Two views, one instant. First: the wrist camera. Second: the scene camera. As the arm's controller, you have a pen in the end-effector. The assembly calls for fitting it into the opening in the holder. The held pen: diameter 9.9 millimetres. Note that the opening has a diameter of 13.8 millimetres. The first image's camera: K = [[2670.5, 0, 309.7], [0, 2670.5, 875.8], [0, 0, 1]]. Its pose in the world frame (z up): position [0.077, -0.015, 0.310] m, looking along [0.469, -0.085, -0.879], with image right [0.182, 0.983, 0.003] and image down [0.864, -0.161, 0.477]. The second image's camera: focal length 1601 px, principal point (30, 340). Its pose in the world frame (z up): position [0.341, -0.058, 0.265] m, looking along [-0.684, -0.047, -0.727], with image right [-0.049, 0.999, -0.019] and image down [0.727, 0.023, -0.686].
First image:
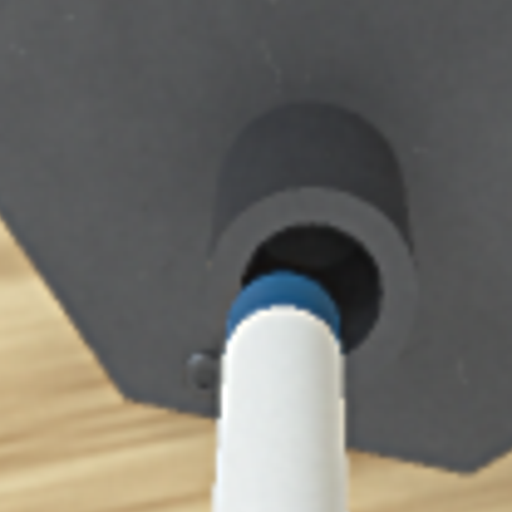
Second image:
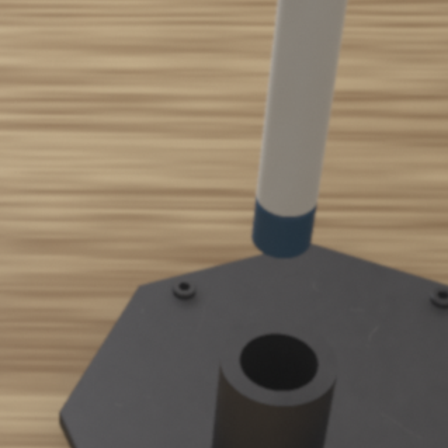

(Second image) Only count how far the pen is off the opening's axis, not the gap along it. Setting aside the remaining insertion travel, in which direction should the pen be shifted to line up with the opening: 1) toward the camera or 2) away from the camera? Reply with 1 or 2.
1
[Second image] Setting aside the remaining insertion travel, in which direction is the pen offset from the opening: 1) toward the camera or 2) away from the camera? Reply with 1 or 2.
2
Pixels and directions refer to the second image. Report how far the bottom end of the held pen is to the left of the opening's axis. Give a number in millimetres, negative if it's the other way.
+2.4
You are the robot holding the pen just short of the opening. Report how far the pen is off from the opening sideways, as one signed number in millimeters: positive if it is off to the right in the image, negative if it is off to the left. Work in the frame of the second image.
-2.4 mm
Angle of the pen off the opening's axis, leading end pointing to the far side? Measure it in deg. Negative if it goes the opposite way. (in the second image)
+1
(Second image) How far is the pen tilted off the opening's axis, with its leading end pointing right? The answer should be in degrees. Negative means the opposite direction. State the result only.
0
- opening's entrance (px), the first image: (311, 294)
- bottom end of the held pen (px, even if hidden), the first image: (283, 325)
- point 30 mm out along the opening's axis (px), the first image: (312, 393)
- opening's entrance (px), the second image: (278, 362)
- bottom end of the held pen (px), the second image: (280, 242)
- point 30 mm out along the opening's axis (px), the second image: (296, 236)
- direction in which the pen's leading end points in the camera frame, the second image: [0.02, 0.67, 0.74]
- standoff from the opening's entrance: 24.4 mm
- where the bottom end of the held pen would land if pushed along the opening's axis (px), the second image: (267, 342)
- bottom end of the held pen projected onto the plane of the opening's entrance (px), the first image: (285, 250)
